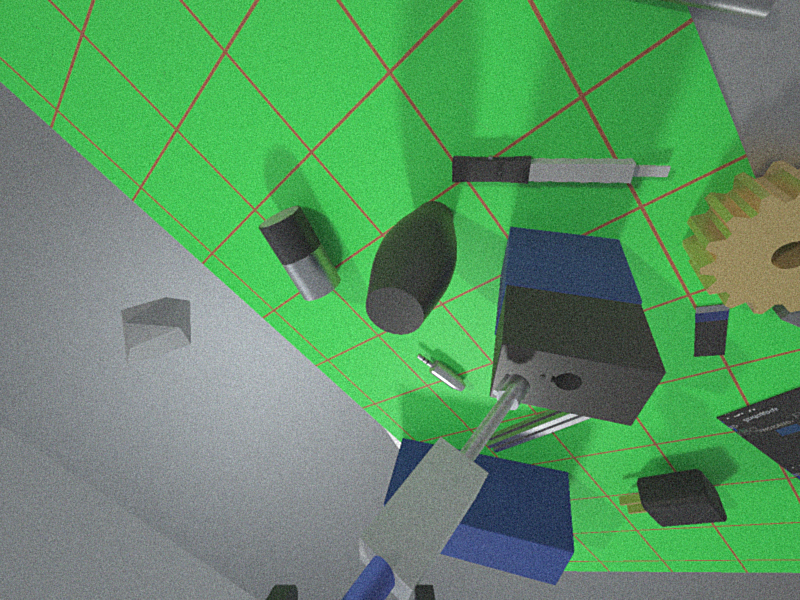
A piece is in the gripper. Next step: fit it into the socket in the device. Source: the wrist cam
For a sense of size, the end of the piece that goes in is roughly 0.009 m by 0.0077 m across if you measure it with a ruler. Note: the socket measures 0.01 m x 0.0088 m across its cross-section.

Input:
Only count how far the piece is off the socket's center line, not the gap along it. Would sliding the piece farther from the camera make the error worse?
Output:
No

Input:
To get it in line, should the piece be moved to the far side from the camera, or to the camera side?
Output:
To the far side from the camera, 4.6 mm.

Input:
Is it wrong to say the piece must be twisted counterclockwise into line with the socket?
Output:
No

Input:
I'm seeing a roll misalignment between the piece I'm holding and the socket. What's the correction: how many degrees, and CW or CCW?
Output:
5° CCW

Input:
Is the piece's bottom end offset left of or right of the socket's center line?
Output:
Left

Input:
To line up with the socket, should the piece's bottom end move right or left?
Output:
Right

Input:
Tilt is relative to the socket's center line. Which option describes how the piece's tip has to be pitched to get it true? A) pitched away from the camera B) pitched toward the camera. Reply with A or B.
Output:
B

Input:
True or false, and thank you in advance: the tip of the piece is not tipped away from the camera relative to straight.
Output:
False

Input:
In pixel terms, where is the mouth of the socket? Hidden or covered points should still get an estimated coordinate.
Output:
(568,381)

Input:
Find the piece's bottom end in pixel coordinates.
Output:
(519,383)

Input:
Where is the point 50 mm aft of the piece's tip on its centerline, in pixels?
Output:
(434,501)

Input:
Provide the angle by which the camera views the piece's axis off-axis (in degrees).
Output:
49 degrees

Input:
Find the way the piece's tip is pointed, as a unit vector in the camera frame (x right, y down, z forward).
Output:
[0.63, -0.48, 0.61]

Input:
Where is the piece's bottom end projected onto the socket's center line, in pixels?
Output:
(569,394)

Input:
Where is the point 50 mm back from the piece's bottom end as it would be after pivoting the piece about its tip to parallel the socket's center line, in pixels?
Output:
(515,542)

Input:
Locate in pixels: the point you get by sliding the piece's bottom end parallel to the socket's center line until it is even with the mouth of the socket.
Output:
(519,371)
